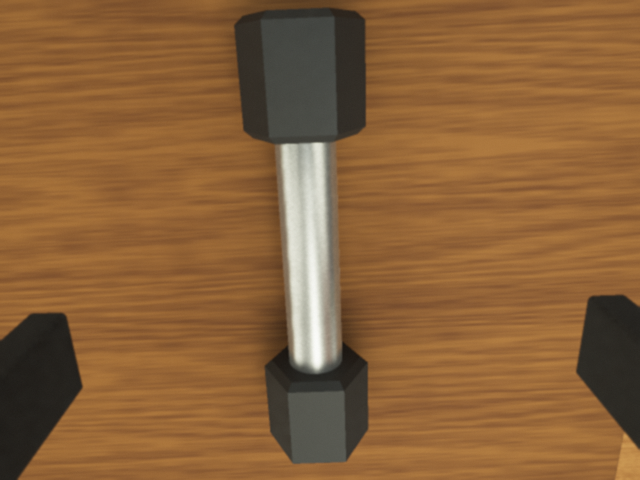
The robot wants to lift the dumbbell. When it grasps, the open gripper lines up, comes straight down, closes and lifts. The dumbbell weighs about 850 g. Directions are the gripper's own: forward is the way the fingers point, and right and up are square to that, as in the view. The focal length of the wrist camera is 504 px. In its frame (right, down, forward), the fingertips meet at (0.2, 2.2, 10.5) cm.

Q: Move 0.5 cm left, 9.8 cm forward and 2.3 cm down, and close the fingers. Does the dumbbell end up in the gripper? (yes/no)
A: no

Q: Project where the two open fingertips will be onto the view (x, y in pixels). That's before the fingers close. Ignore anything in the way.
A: (184, 267) and (442, 259)

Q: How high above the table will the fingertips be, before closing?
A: 2.8 cm

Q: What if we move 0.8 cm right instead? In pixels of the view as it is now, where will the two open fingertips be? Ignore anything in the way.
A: (113, 350) and (618, 334)

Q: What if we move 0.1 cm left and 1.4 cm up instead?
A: (55, 289) and (584, 272)

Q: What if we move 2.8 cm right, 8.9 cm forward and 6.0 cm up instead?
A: (243, 48) and (557, 37)

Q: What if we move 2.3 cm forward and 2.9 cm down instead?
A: (135, 394) and (522, 383)
